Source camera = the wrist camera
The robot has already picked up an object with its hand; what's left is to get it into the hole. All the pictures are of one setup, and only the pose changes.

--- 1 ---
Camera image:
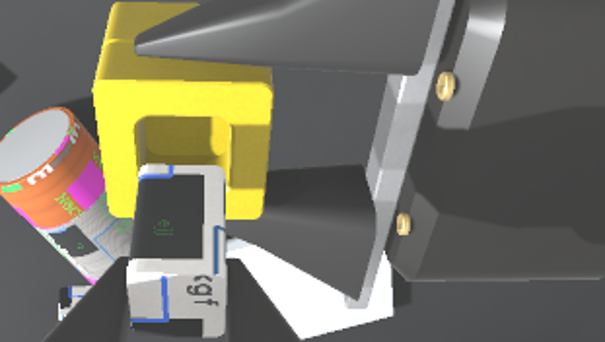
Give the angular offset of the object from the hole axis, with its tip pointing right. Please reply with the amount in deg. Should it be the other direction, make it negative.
0

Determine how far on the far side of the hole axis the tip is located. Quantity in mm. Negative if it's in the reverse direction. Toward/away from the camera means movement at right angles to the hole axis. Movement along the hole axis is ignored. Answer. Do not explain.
0.0

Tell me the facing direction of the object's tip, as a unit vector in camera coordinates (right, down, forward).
[-0.02, -0.74, 0.67]

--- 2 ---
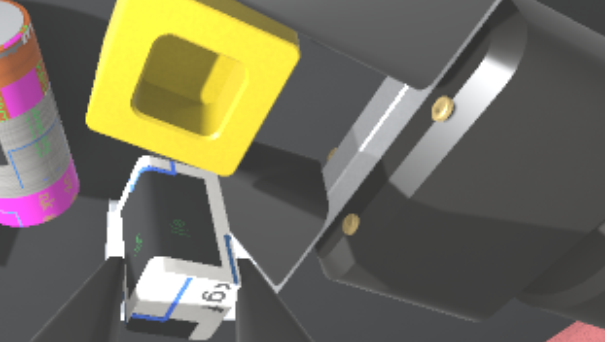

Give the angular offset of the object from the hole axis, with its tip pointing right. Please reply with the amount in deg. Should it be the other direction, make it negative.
-9

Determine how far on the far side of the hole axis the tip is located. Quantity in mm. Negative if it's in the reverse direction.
+9.9

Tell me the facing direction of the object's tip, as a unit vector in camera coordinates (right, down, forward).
[-0.16, -0.77, 0.62]

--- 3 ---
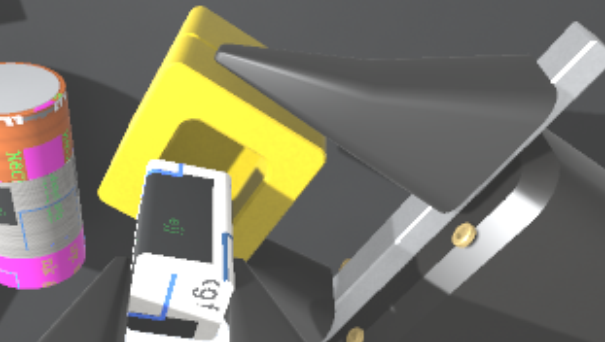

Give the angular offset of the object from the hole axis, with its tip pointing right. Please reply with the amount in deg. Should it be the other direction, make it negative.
-8

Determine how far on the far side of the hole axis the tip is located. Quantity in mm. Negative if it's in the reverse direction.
+2.9

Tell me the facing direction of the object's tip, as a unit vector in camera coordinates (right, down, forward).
[-0.02, -0.74, 0.67]

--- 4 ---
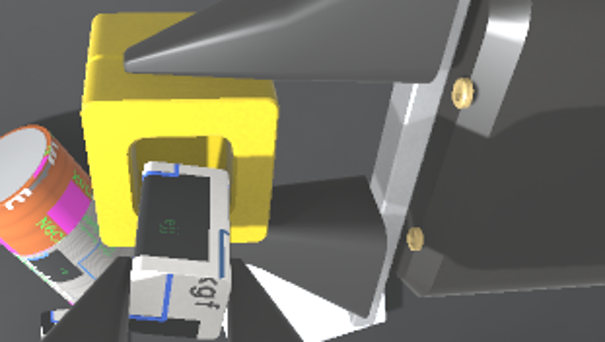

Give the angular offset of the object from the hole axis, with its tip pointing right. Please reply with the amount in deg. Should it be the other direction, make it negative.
+4

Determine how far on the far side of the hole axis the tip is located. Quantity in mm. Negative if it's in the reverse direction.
+3.5

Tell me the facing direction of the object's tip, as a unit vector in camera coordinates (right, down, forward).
[-0.02, -0.74, 0.67]

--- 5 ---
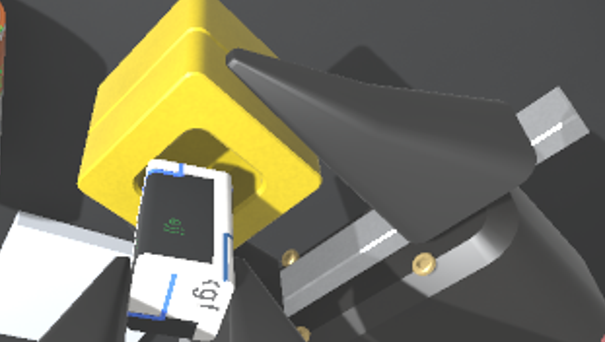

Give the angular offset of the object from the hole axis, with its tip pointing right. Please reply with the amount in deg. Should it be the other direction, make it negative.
0

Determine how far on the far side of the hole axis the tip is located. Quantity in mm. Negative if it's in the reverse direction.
+3.1

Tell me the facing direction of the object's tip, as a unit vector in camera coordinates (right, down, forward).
[-0.01, -0.74, 0.67]

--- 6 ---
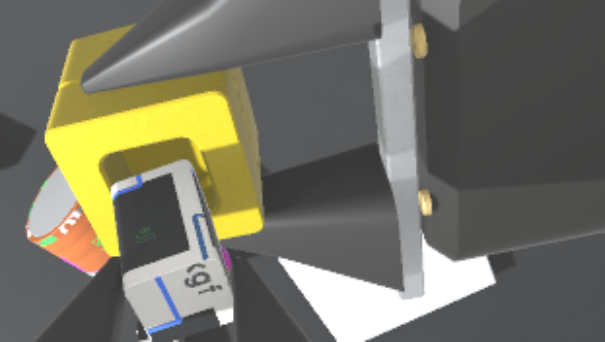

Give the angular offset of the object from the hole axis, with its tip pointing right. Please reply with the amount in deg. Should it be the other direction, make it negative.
-10

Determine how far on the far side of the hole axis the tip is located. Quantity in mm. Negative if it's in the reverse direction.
+2.2

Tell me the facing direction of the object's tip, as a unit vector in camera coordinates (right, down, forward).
[-0.20, -0.69, 0.69]

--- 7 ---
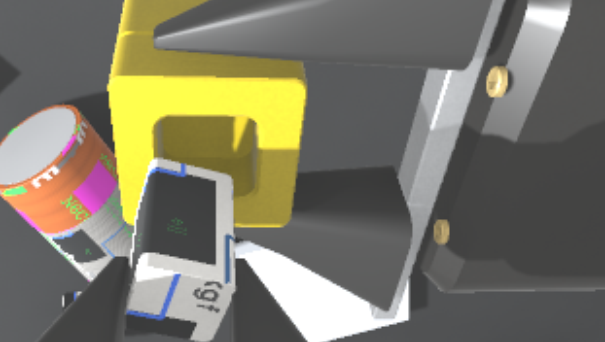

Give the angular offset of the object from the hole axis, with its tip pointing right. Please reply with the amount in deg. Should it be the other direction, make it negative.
0

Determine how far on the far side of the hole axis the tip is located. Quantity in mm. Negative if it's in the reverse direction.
+6.6

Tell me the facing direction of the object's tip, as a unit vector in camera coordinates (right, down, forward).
[-0.02, -0.74, 0.67]

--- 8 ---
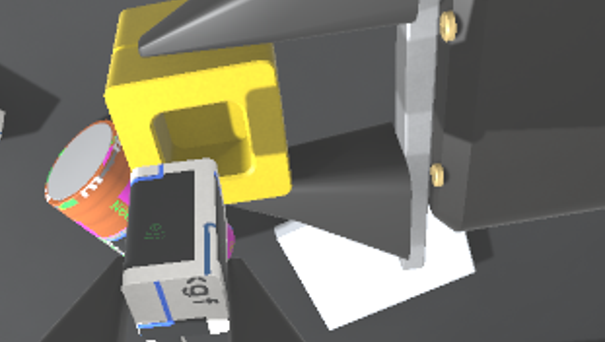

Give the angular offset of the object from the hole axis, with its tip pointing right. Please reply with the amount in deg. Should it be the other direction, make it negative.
-1

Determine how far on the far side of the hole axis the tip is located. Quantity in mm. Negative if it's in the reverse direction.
-1.8

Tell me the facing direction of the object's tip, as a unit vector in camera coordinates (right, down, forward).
[-0.04, -0.78, 0.63]
